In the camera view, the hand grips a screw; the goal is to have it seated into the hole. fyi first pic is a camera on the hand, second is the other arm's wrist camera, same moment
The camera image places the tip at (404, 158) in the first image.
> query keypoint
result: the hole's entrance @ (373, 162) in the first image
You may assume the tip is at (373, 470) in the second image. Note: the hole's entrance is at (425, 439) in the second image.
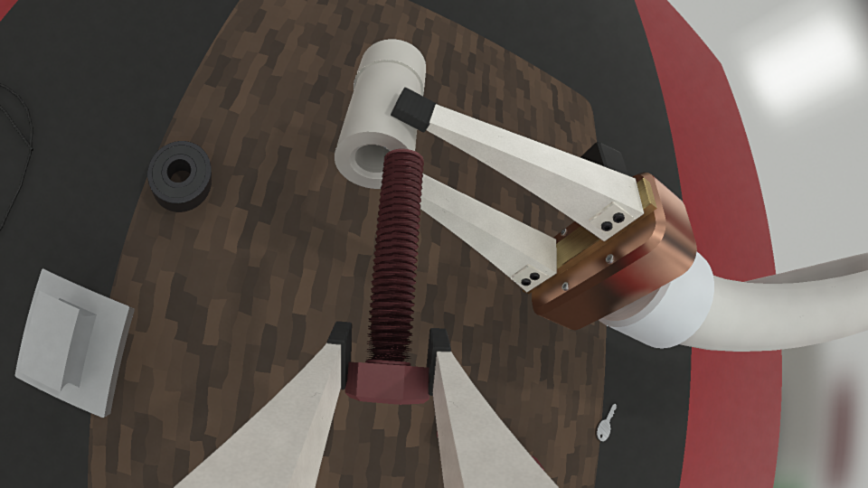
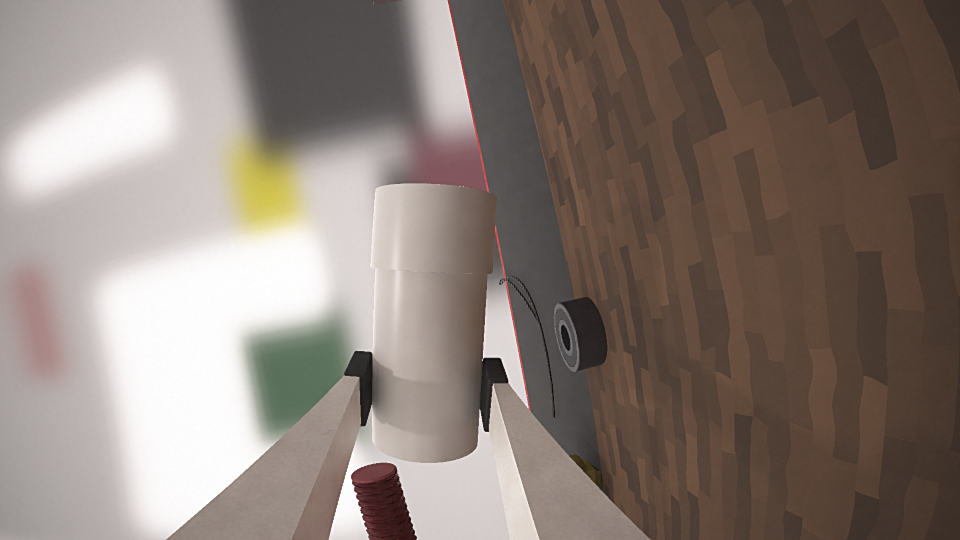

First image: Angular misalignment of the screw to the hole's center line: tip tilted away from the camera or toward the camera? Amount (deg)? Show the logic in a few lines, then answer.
If it were straight, the screw would be seen about 44° from end-on
It's seen about 59° from end-on
Its rear end leans 59 - 44 = 15° away from the camera, so its tip points toward the camera
So: 15° toward
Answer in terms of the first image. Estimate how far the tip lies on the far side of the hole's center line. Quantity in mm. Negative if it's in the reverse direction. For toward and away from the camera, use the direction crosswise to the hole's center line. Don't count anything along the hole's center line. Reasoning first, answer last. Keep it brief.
The first image: tip at (404, 158), hole at (373, 162)
The second image: tip at (373, 470), hole at (425, 439)
Let g be the gap along the axis, d the offset away from the first image's camera, and s the offset to the right in the first image
s ≈ 12.2 mm
In the first image it looks -3.7 mm out along the axis: 0.71 g + 0.7 d - 0.03 s = -3.7
In the second image it looks -16.5 mm across the axis (right is positive): 0.96 d - 0.29 s = -16.5
Solving: g = 8.6 mm, d = -13.5 mm
So: -13.5
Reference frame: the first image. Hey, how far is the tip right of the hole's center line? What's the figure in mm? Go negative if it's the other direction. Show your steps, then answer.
Tip at (404, 158), hole at (373, 162)
Gap along the axis ≈ 8.8 mm
Pushed straight in, it lands at (406, 143)
Its miss has a component of 29.0 px right
Scale that way ≈ 2.38 px/mm
Offset = 29.0 / 2.38 = 12.2 mm
So: 12.2
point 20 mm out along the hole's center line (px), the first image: (367, 197)
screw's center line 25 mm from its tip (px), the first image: (398, 216)
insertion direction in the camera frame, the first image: [0.03, -0.83, 0.56]
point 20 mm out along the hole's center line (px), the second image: (424, 491)
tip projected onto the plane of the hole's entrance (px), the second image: (372, 446)
